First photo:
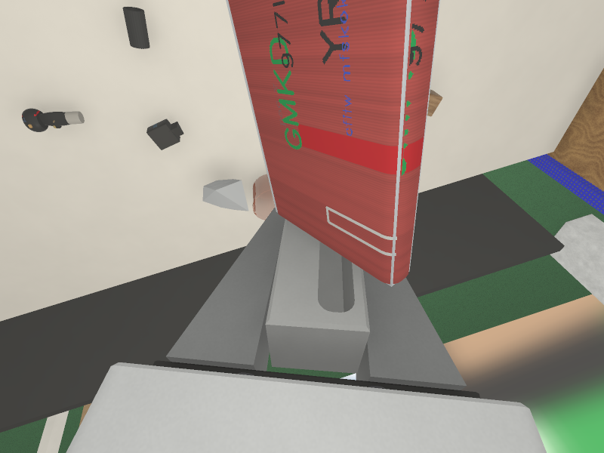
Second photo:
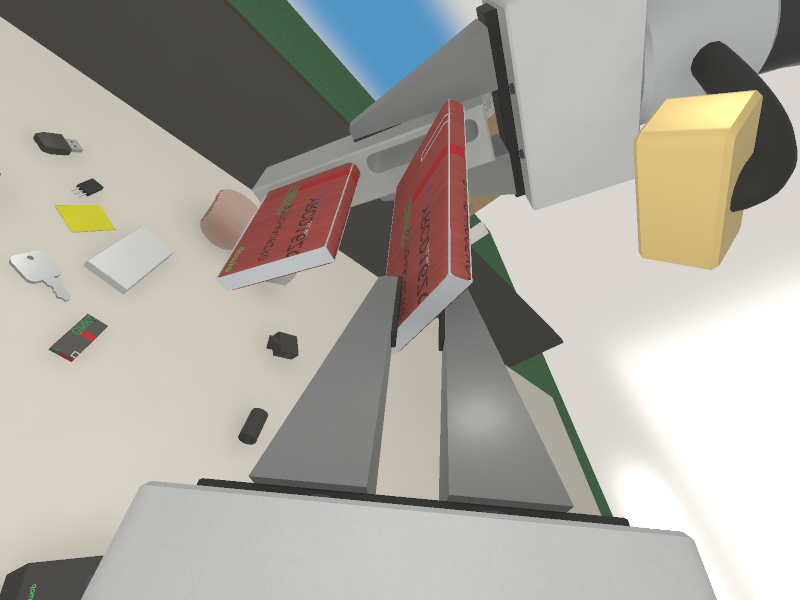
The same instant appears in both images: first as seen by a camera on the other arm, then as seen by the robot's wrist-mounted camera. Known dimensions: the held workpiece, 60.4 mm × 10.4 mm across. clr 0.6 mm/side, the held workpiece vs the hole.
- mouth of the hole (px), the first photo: [335, 241]
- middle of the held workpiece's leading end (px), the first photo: [331, 236]
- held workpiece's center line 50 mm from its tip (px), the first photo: [316, 86]
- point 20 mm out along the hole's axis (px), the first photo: [339, 198]
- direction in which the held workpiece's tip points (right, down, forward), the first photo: [0.14, 0.80, 0.59]
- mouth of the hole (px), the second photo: [420, 147]
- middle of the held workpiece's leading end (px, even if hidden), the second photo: [426, 152]
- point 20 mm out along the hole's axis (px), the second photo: [419, 165]
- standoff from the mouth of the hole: 5.0 mm
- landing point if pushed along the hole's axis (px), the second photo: [427, 148]
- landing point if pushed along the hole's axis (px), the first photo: [330, 246]
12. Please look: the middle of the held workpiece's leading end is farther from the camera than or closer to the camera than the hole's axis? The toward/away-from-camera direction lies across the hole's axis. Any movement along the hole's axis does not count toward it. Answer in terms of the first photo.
closer
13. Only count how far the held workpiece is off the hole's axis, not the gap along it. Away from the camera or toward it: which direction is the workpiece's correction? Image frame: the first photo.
Away from the camera.
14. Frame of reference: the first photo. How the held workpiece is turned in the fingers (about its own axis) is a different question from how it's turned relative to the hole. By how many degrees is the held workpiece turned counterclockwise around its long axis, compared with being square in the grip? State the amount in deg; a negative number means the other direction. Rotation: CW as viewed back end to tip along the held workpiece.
-25
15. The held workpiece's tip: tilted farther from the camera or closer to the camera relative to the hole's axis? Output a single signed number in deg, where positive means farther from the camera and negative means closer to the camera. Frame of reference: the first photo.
-3
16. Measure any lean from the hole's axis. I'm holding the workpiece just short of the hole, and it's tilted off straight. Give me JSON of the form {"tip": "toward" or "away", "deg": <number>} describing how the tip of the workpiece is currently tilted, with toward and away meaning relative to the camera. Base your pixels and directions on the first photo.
{"tip": "toward", "deg": 3}
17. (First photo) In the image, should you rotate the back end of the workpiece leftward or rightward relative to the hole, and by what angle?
Rightward, 9°
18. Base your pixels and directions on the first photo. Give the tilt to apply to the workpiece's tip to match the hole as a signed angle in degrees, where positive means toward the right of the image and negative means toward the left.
-9°
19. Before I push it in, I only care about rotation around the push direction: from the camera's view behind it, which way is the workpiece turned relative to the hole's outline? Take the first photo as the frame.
Counterclockwise
